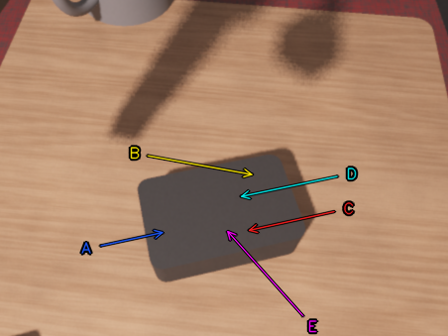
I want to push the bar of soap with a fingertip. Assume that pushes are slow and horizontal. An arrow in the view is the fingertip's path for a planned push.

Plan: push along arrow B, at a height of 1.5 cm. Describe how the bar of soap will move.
It slides, and turns clockwise by about 15° (seen from above).
